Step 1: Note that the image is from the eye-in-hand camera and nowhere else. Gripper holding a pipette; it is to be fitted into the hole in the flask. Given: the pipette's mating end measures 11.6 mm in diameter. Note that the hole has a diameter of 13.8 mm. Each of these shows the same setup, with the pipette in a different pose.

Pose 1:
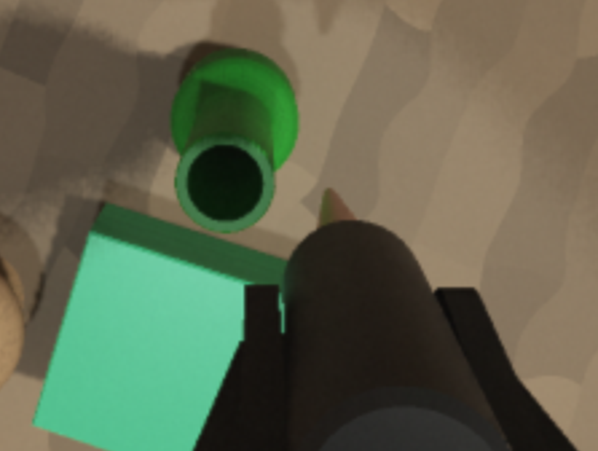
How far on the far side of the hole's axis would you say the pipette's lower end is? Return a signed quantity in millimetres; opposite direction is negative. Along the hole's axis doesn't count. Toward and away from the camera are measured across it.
2.9
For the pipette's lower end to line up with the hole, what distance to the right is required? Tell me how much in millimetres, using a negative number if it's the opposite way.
-18.3
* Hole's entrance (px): (224, 183)
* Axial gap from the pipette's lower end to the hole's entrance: 0.2 mm

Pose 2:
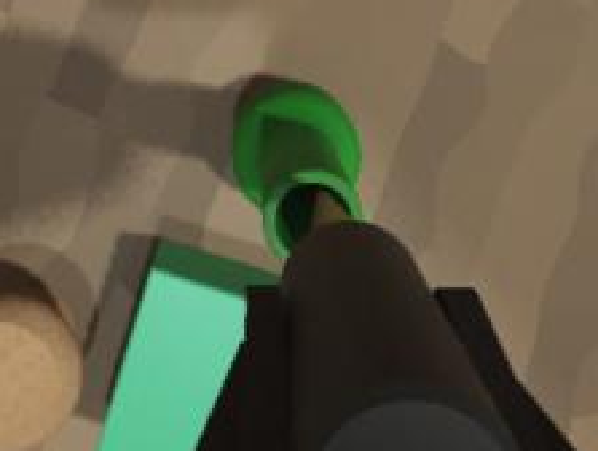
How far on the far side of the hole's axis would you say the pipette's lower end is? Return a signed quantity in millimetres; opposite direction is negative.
-3.6
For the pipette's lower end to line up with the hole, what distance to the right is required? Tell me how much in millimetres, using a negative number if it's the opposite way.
-2.8
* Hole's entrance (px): (313, 221)
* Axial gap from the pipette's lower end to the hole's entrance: 0.2 mm

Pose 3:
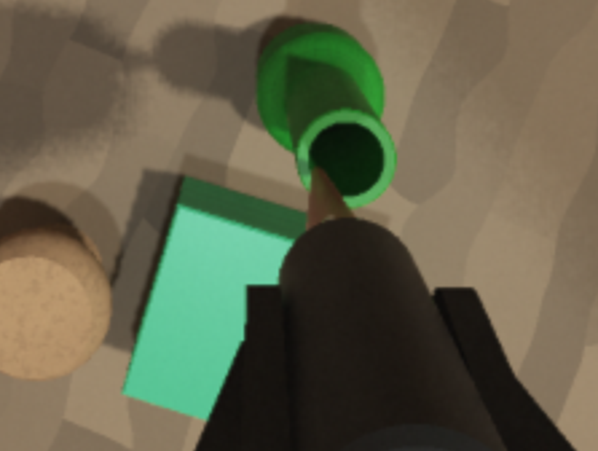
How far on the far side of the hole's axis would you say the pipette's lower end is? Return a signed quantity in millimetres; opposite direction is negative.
0.2
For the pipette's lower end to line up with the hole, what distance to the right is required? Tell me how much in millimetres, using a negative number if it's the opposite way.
5.6
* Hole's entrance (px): (346, 159)
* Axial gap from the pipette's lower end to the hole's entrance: 2.1 mm

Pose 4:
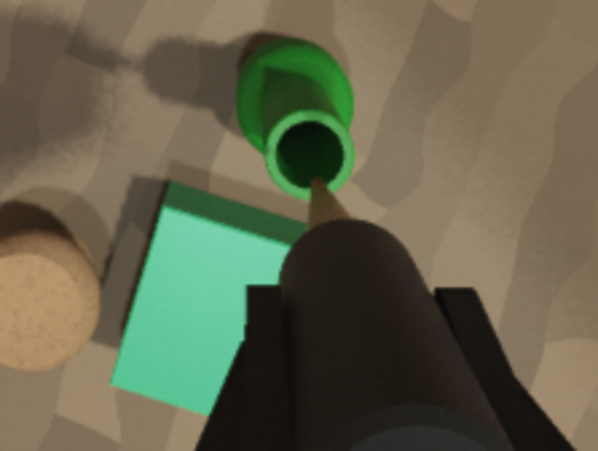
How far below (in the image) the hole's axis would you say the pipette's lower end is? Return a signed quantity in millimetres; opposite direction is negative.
0.6
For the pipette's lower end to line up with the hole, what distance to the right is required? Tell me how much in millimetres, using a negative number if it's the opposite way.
0.0
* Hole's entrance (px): (309, 155)
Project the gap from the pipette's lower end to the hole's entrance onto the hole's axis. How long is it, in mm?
Can't tell exactly from nearly end-on: probably 6 to 25 mm. A look from the side would help.

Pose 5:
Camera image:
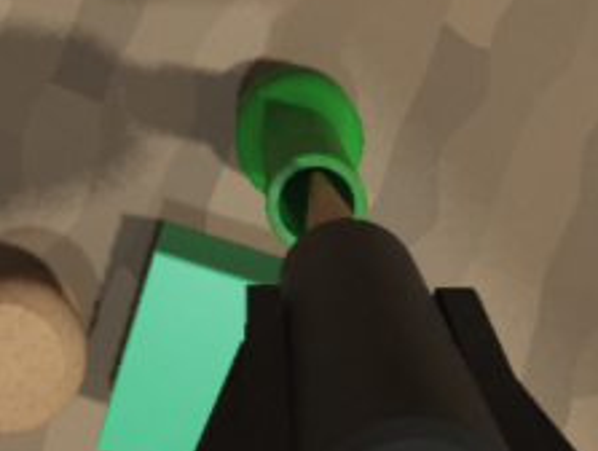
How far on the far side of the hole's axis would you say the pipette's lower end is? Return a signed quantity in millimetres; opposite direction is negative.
-4.7
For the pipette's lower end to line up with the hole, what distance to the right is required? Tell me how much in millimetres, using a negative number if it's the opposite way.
-1.5
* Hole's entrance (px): (316, 204)
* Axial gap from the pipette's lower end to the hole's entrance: 0.4 mm

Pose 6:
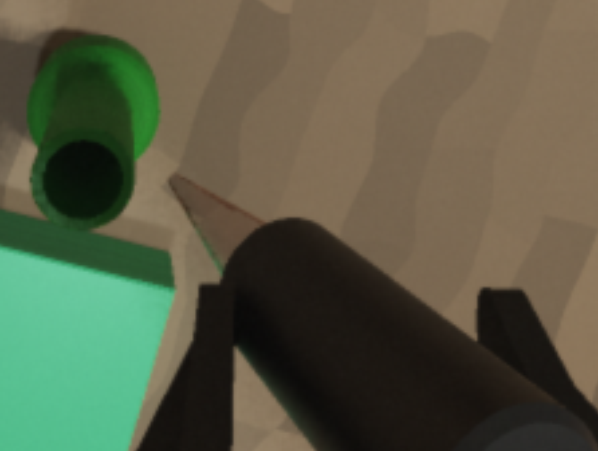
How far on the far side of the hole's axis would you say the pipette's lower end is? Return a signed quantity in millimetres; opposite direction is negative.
0.5
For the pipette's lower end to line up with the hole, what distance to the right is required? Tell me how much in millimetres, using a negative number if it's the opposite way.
-15.6
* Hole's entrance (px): (83, 179)
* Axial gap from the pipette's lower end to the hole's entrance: 0.9 mm

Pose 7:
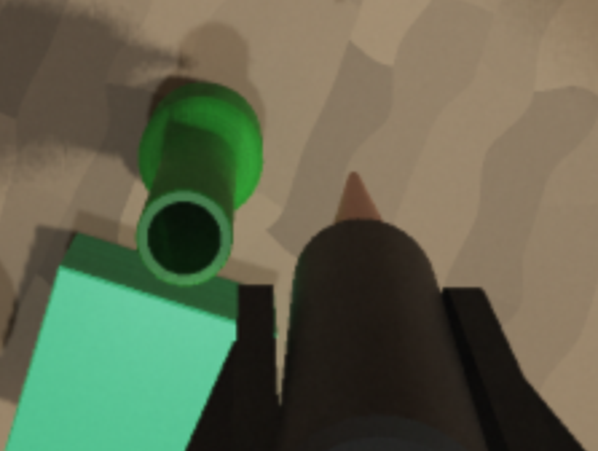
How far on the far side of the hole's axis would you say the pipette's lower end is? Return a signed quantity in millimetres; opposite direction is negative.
-10.9
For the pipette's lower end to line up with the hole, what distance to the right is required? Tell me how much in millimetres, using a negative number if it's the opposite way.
-31.2
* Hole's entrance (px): (184, 238)
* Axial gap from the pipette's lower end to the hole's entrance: 5.3 mm

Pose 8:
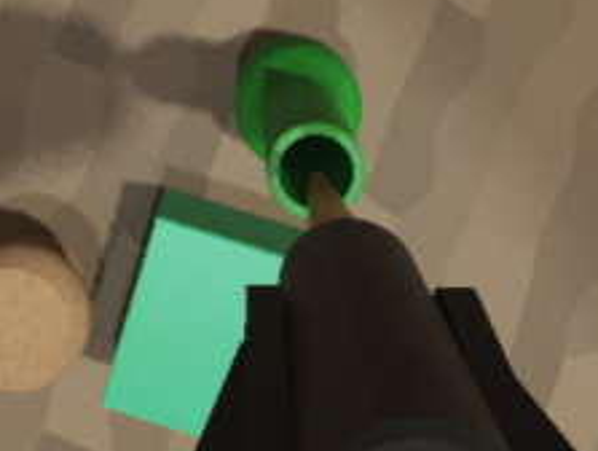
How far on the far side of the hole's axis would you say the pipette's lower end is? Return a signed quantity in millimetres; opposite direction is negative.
0.0
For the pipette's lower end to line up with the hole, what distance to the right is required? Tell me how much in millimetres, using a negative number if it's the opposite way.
0.0
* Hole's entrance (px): (316, 171)
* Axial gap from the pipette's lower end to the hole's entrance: 3.4 mm
